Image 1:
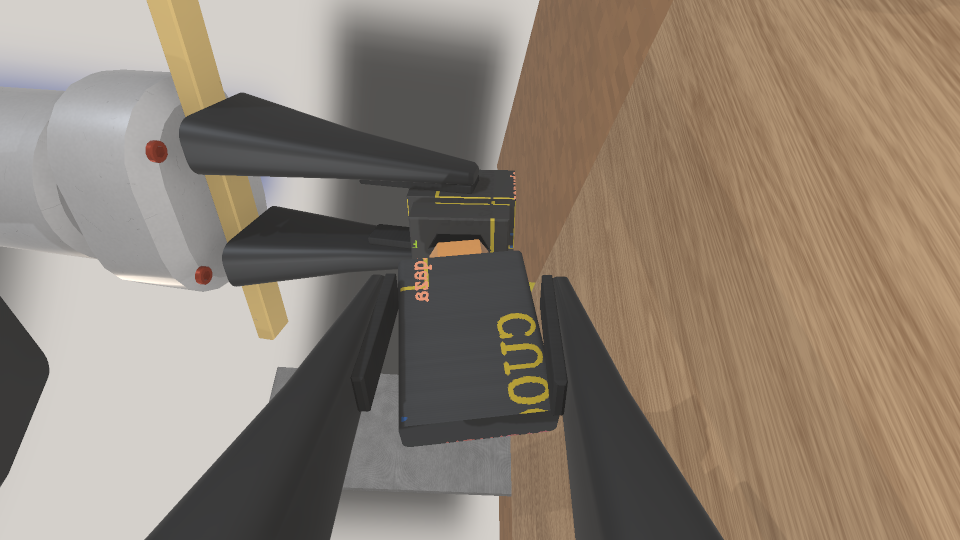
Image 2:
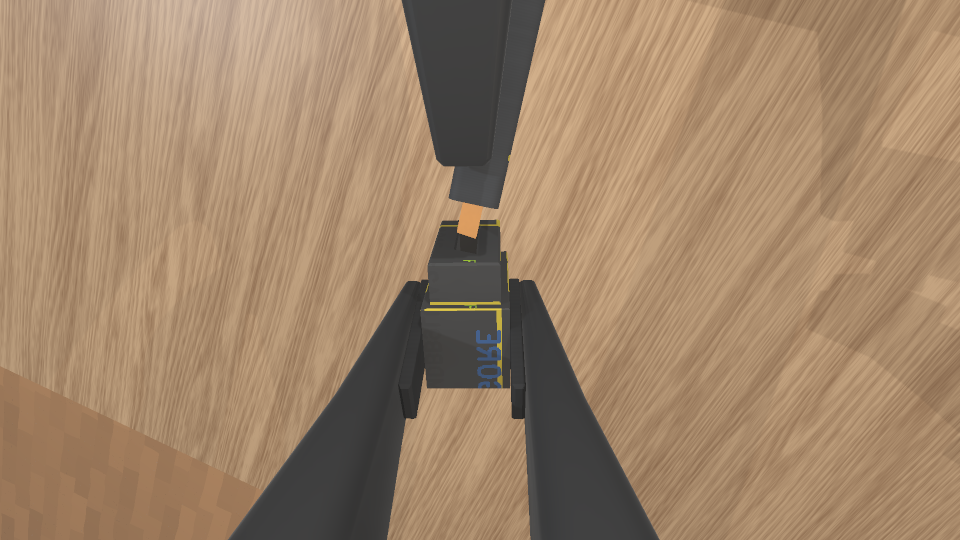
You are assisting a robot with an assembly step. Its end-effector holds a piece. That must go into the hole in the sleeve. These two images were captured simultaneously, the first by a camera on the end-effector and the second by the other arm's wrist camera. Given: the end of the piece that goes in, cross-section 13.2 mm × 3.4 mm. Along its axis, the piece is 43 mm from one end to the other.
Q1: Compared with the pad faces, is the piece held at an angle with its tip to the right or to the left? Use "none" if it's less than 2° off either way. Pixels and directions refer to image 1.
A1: left
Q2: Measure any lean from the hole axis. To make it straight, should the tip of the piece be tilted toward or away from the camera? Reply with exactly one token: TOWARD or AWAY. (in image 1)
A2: AWAY
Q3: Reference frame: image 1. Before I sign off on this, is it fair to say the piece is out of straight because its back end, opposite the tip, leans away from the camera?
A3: Yes
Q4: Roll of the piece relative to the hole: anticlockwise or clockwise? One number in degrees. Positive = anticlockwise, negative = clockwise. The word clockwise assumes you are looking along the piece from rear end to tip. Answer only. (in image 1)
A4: 1
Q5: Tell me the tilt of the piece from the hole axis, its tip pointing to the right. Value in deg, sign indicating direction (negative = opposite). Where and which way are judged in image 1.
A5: -11
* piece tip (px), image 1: (458, 246)
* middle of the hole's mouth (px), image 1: (459, 242)
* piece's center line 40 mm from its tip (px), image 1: (478, 412)
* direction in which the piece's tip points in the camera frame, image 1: [-0.11, -0.73, 0.67]
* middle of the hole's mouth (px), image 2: (467, 239)
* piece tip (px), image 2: (467, 229)
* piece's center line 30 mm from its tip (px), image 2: (503, 54)
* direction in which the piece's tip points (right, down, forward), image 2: [-0.21, 0.94, 0.27]
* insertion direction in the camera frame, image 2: [0.03, 0.91, 0.41]
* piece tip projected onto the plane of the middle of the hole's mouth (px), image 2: (467, 239)
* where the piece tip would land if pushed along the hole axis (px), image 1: (459, 242)
